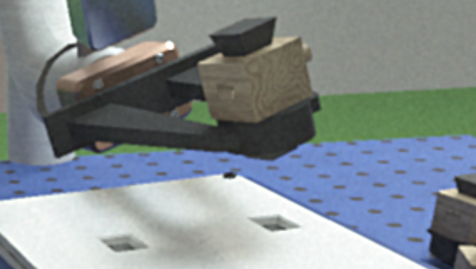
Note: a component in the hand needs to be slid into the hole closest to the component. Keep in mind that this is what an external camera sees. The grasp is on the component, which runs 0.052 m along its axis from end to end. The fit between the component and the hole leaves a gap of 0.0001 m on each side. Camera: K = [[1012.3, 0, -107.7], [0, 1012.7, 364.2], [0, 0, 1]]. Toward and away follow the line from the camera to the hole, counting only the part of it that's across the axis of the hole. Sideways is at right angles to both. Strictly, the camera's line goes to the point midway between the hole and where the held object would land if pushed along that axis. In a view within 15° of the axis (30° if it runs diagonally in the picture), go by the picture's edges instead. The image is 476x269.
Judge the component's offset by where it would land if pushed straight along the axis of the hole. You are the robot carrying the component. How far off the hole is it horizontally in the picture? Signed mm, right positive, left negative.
-4.6 mm

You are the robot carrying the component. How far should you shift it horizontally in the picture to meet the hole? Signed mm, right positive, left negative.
+4.6 mm

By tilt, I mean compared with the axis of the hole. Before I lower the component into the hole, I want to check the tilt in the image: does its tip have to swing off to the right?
No

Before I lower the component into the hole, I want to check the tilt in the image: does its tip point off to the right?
Yes
